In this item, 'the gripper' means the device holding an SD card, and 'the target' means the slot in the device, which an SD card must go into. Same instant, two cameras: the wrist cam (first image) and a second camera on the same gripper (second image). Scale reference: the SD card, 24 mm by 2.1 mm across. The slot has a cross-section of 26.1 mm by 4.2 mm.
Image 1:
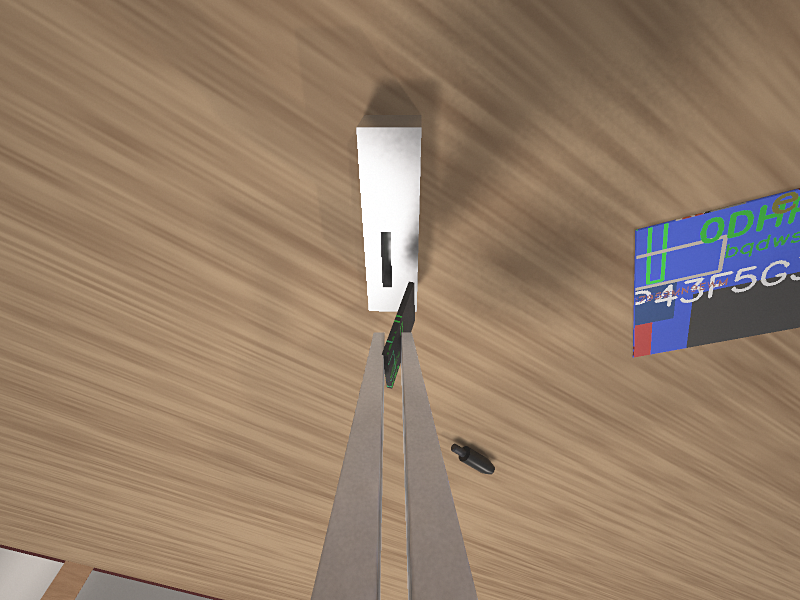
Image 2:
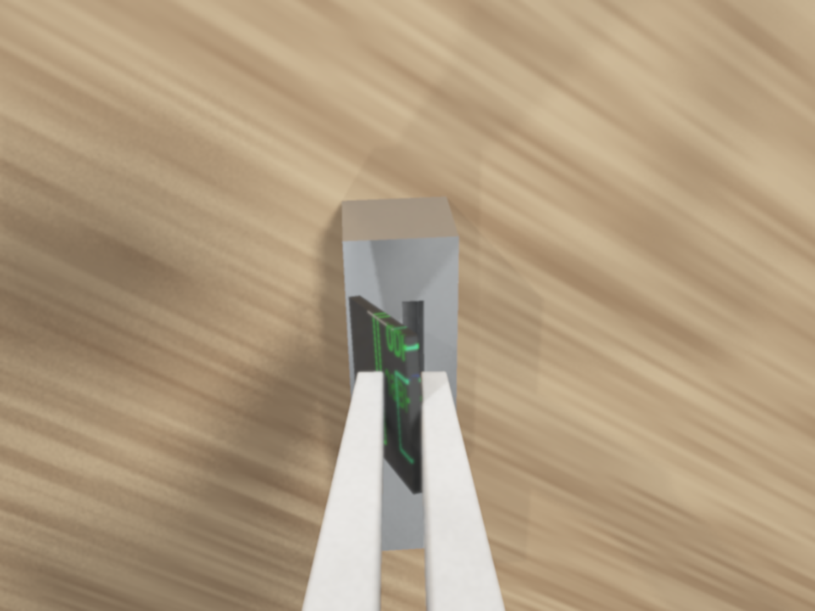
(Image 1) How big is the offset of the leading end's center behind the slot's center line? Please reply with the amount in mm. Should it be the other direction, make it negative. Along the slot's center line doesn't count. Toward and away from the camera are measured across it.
8.4
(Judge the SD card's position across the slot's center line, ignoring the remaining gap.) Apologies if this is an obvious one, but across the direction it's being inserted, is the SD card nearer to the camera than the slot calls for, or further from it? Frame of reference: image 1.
further
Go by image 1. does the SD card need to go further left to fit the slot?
yes
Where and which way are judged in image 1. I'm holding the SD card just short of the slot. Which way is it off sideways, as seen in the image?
Right.
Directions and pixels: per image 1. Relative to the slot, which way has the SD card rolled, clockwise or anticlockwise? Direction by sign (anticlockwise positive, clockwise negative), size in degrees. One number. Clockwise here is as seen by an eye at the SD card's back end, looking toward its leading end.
-0.6
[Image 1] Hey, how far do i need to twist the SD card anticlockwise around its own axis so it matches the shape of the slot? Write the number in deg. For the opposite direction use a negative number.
0.6
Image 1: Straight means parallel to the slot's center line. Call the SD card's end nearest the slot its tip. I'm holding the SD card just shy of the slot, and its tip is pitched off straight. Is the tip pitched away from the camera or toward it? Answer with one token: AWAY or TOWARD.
TOWARD
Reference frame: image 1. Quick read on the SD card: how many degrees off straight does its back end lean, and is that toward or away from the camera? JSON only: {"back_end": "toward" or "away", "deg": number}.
{"back_end": "away", "deg": 17.3}
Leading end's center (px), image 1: (412, 301)
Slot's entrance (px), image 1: (386, 260)
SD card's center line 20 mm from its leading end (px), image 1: (397, 344)
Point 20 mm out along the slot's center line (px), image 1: (382, 288)
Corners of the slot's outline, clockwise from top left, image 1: (380, 231), (391, 231), (392, 287), (382, 287)
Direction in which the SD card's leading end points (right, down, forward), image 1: [0.29, -0.77, 0.57]
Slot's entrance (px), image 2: (413, 358)
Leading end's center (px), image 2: (358, 361)
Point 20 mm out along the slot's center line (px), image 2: (422, 417)
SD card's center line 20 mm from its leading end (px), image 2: (391, 393)
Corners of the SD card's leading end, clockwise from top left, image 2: (348, 296), (359, 295), (369, 424), (357, 426)
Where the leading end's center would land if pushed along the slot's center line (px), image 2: (356, 320)
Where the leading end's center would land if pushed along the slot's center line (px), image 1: (412, 280)
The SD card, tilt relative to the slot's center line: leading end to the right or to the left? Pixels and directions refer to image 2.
Left
